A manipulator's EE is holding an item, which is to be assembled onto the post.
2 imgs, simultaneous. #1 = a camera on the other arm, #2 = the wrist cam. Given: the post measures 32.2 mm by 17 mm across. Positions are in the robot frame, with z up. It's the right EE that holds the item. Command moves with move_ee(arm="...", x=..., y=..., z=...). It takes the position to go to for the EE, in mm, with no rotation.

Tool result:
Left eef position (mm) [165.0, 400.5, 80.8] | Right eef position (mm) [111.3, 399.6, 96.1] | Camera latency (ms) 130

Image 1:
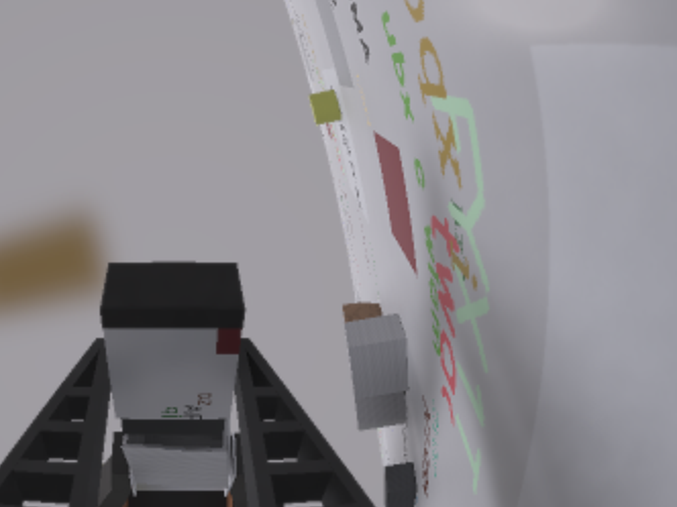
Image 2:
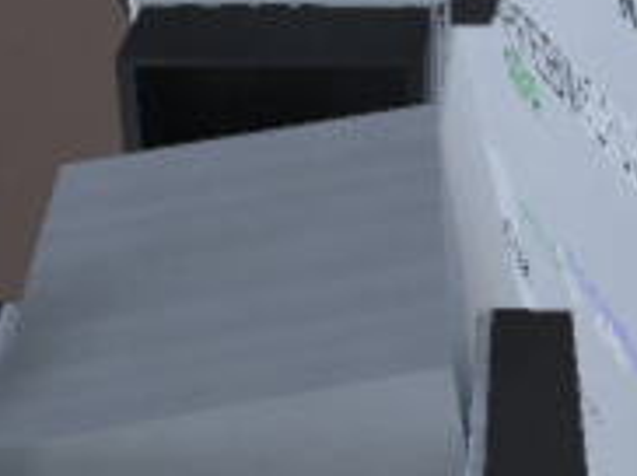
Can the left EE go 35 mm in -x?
move_ee(arm="left", x=130.0, y=400.5, z=80.8)
